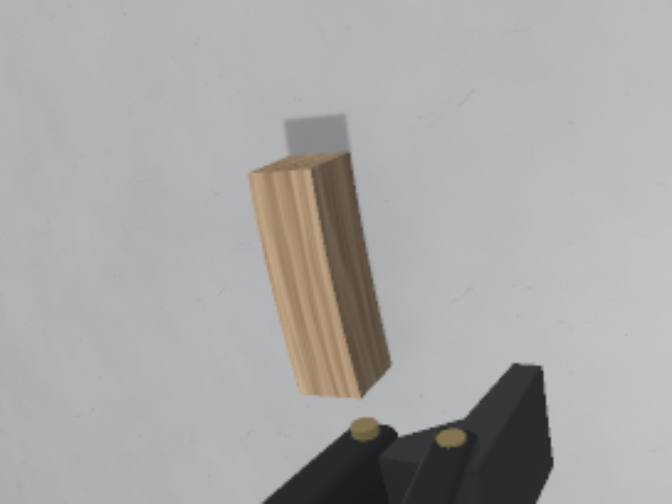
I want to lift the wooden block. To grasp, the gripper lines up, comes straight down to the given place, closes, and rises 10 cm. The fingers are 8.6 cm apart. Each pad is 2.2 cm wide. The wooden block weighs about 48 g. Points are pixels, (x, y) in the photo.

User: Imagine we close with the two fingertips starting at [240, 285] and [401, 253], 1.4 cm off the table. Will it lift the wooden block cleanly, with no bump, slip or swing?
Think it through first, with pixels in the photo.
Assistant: Way in: clear.
The fingers overlap it by 1.5 cm from their tips.
Width at the pads: 3.2 cm
Once gripped, the pads press on it head-on.
Weight: about 48 g
Center of mass: [321, 275], 0.3 cm horizontally from the middle of where it's gripped
The pads can hold that.
Answer: Yes.
